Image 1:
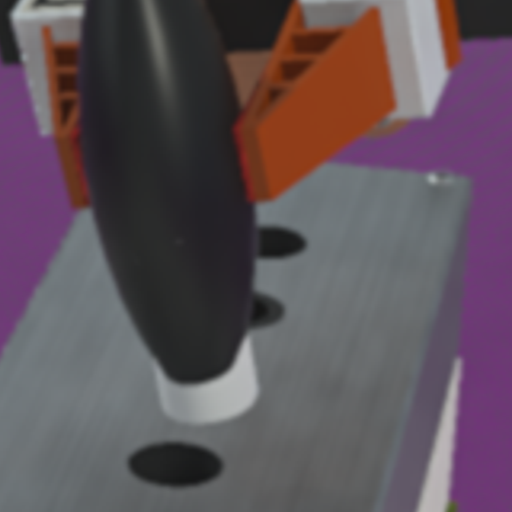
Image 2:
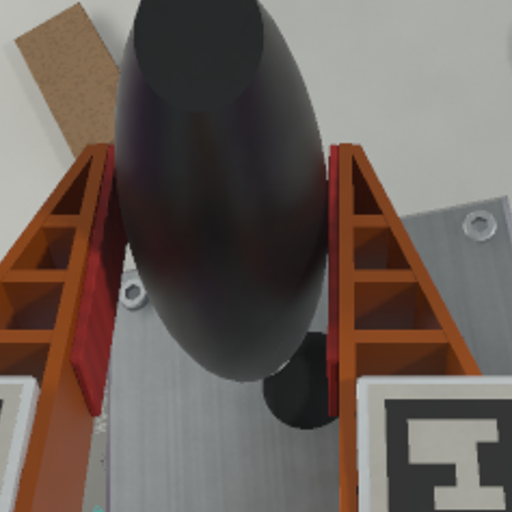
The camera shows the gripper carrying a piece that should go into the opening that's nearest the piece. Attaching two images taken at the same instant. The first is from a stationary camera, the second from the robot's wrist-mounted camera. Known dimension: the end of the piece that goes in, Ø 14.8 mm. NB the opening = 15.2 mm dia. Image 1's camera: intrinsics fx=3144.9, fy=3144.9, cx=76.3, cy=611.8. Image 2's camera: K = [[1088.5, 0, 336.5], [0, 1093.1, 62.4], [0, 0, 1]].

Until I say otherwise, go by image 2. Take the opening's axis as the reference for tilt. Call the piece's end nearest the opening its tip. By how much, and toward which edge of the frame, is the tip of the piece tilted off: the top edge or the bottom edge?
3° toward the bottom edge
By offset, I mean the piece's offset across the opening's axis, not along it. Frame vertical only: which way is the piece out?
Toward the top
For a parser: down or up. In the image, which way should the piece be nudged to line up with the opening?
down
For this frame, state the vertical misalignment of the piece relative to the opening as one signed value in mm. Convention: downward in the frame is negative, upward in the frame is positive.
+2.9 mm
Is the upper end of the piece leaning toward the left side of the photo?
No
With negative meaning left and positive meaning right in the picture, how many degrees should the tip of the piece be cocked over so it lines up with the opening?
11°
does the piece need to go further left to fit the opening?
no
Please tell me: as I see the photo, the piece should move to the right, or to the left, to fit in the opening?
To the right
